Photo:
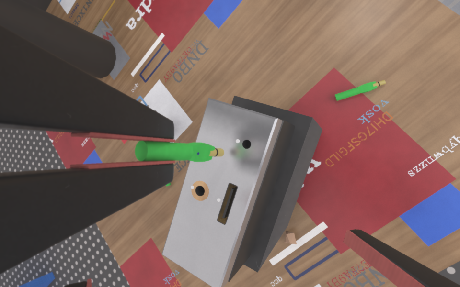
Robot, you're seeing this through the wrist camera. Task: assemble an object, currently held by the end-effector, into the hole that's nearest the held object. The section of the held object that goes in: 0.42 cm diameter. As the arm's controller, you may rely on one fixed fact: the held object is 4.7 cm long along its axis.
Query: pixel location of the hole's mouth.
(246,144)
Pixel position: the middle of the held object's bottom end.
(221,152)
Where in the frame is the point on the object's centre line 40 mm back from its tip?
(156,151)
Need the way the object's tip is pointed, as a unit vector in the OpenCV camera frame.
[0.58, 0.04, 0.82]
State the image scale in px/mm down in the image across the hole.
1.9
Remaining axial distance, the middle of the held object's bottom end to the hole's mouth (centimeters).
0.80 cm
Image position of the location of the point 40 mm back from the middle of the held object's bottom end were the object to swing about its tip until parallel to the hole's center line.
(172,154)
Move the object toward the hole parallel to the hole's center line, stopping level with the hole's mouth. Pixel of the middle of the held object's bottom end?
(227,152)
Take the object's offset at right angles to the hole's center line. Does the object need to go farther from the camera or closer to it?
Closer to the camera, by 10.8 mm.
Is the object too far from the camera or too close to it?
Too far from the camera, by 10.8 mm.
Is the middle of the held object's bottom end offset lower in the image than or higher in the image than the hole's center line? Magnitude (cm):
lower, 0.43 cm
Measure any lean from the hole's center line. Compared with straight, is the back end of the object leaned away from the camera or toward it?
Away from the camera
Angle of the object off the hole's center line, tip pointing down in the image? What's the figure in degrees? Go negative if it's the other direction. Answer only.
+1
